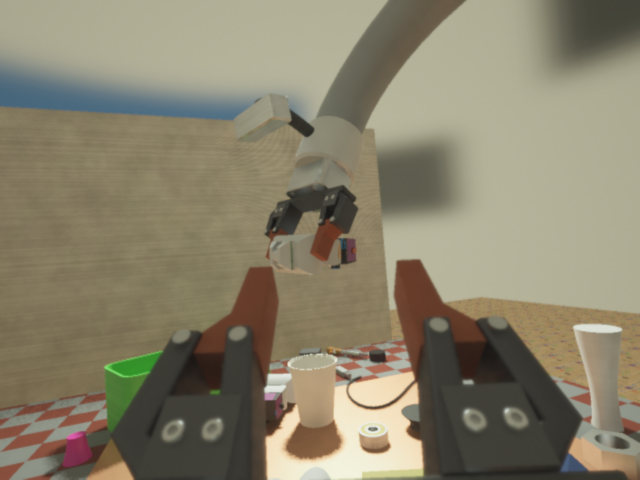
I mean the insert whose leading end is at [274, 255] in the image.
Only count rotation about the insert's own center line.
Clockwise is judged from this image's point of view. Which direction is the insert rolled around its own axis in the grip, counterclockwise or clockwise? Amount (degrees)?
4 deg clockwise
